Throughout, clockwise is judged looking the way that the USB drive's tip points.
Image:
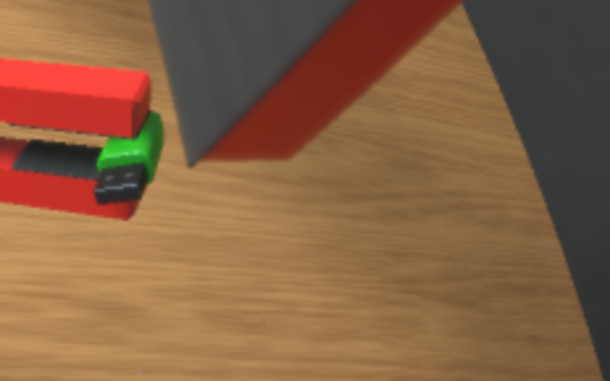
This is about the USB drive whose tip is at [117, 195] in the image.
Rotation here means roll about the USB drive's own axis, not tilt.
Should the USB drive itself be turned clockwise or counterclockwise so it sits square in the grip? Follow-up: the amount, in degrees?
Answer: 16° counterclockwise

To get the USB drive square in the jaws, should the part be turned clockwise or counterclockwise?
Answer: Counterclockwise
